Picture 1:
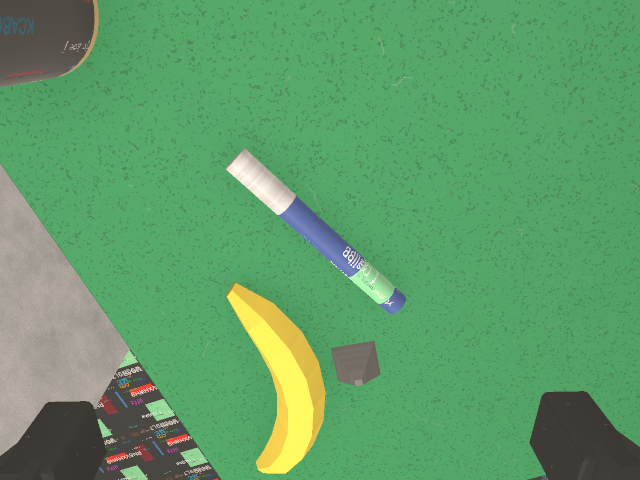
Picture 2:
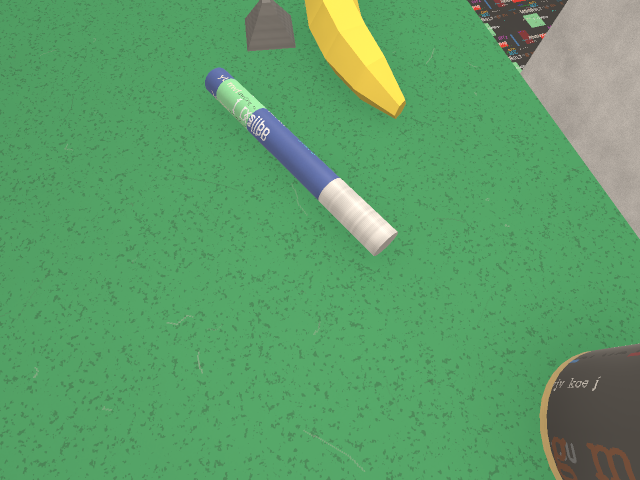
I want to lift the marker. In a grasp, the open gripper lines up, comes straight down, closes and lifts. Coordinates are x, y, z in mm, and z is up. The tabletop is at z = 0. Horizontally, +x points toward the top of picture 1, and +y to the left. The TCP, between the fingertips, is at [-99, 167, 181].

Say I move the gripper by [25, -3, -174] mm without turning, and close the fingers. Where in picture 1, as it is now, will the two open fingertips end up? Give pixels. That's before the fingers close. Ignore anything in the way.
[229, 147] and [408, 145]

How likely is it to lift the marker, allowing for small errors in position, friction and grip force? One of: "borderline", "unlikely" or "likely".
unlikely

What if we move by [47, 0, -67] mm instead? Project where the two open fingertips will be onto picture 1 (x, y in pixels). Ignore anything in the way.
[160, 156] and [470, 151]

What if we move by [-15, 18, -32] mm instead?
[98, 381] and [421, 374]

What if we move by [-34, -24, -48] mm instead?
[245, 389] and [522, 384]

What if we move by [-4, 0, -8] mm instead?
[118, 413] and [516, 405]
